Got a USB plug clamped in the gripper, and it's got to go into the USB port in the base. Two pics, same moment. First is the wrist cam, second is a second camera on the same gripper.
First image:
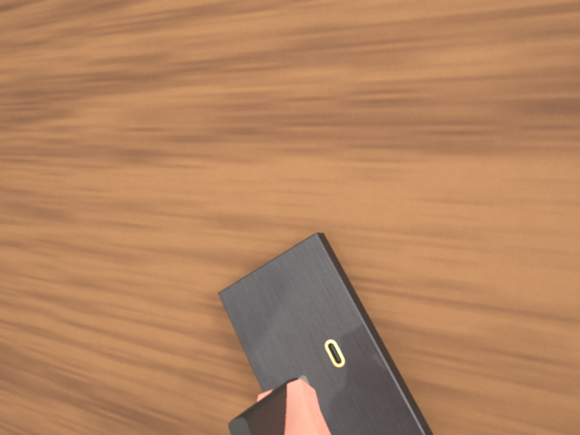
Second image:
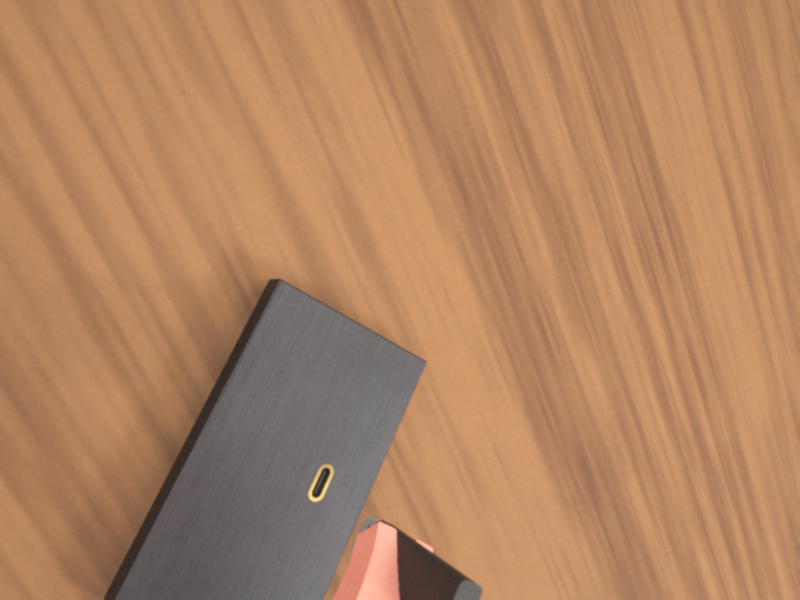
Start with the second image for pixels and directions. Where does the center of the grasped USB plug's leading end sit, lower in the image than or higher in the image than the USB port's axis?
lower
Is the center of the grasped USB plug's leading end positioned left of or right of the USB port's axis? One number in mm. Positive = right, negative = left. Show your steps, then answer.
Tip at [362, 532], USB port at [321, 482]
Gap along the axis ≈ 30.5 mm
Pushed straight in, it lands at [311, 493]
Its miss has a component of 9.8 px left
Scale that way ≈ 3.42 px/mm
Offset = 9.8 / 3.42 = 2.9 mm
=> -2.9
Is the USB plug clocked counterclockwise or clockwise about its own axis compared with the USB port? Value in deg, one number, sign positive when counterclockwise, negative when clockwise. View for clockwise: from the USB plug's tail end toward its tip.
-4
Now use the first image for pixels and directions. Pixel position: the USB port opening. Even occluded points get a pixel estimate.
[334, 353]
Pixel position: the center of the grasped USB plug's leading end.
[307, 387]
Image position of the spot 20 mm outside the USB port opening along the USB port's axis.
[316, 367]
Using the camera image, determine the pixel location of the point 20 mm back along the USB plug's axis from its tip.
[279, 410]
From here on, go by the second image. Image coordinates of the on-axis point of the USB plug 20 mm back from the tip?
[405, 567]
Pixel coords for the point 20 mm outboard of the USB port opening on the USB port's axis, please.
[353, 505]
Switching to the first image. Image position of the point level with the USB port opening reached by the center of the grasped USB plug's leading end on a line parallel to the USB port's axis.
[336, 363]
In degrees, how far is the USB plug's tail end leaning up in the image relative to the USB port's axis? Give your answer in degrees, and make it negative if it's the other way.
-1
